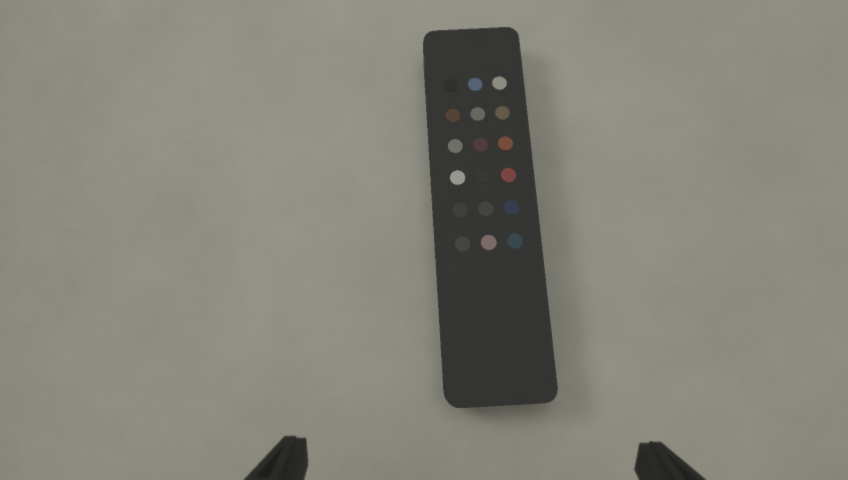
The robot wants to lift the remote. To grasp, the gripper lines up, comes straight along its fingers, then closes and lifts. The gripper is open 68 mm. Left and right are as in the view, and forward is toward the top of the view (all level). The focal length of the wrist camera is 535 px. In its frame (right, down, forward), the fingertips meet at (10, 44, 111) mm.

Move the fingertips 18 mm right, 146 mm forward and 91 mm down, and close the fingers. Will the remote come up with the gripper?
No

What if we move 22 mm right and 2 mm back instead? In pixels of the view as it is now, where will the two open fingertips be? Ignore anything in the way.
(413, 458) and (742, 463)

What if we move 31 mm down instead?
(333, 433) and (591, 437)
